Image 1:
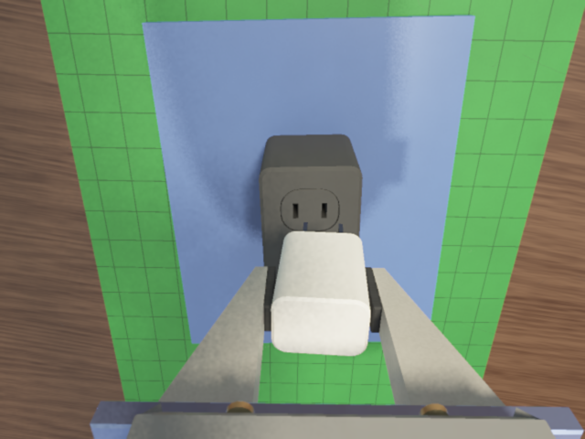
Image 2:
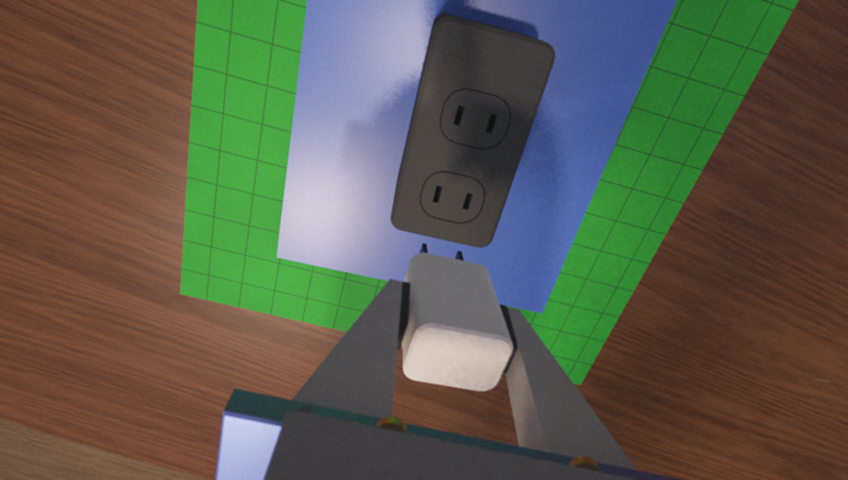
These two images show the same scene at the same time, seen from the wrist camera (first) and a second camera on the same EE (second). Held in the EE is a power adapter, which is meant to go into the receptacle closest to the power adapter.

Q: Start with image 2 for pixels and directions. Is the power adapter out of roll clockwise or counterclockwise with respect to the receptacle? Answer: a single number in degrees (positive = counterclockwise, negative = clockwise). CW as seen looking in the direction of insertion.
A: -2

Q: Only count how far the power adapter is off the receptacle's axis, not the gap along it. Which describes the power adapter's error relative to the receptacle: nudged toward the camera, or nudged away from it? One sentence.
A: It's nudged away from the camera.

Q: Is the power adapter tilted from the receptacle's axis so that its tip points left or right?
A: left

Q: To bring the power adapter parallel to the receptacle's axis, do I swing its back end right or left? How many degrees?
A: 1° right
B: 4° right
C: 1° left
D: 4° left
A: D
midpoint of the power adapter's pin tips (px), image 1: (322, 230)
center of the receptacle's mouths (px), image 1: (309, 210)
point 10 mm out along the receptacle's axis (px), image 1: (310, 221)
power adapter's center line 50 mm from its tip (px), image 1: (320, 317)
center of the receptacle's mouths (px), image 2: (452, 197)
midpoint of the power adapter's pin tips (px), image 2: (439, 254)
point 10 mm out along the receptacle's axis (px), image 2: (453, 207)
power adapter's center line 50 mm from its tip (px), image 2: (456, 348)
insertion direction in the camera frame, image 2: [0.01, -0.45, 0.89]
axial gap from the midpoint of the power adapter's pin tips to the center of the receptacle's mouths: 34.5 mm
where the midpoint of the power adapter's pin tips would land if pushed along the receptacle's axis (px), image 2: (437, 215)
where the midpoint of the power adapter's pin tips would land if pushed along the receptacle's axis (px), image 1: (318, 192)

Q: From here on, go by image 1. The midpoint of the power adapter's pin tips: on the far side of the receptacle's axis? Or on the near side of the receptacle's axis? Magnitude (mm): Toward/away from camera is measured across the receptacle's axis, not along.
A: near side, 8.5 mm

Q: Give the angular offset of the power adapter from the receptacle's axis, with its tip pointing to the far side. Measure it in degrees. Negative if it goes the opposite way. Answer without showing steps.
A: 0
